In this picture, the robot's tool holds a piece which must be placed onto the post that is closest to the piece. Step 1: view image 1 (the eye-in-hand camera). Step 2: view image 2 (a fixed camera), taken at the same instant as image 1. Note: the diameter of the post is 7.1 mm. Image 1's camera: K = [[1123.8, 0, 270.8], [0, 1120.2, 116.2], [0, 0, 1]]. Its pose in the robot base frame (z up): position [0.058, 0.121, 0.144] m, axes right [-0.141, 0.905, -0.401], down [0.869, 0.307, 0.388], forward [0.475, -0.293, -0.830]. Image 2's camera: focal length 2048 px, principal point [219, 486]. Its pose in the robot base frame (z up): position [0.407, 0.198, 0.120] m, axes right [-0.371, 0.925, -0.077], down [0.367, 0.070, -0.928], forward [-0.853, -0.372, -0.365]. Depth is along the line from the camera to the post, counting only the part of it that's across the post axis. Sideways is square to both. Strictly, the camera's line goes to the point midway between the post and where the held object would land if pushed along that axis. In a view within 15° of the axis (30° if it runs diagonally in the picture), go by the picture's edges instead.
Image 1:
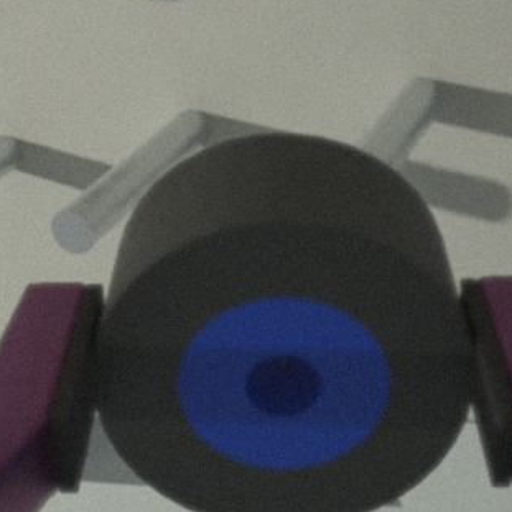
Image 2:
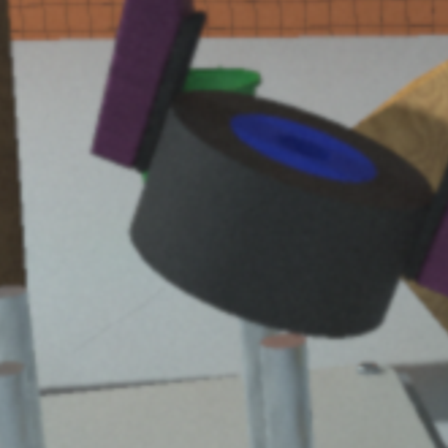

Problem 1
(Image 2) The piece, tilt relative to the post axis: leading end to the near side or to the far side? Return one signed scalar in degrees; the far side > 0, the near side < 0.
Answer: 5

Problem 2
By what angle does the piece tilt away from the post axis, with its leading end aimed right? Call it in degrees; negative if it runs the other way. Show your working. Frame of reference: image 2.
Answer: Leading end at [256, 275]
20 mm back along its center line: [302, 150]
If it were straight, that would be at [246, 140]
The difference has a component of 55.2 px right
At about 7.04 px/mm, that's 55.2 / 7.04 = 7.8 mm
Its tail end leans asin(7.8 / 20) = 23° that way, so its leading end points left
=> -23

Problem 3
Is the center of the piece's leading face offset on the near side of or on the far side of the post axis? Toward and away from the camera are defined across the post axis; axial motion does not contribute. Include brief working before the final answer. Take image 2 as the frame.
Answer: Image 2: leading end at [256, 275], post at [283, 341]
Image 1: leading end at [281, 277], post at [334, 211]
Let g be the gap along the axis, d the offset away from image 2's camera, and s the offset to the right in image 2
s ≈ -3.3 mm
In image 2 it looks 9.8 mm out along the axis: 0.95 g + 0.3 d = 9.8
In image 1 it looks 10.2 mm out along the axis: 0.58 g - 0.59 d - 0.56 s = 10.2
Solving: g = 11.3 mm, d = -3.1 mm
=> Near side

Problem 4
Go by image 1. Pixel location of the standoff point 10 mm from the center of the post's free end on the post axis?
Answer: [305, 250]

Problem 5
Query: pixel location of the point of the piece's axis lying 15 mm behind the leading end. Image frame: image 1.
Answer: [282, 354]

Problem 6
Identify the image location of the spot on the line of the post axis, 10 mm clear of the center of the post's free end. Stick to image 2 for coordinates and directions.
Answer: [278, 276]

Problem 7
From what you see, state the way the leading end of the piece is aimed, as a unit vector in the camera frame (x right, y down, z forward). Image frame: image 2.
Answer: [-0.32, 0.85, 0.43]

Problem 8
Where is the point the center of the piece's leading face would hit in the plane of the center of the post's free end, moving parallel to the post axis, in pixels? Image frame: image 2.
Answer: [261, 349]

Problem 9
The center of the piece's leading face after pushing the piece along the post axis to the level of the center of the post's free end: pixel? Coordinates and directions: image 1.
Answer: [316, 233]
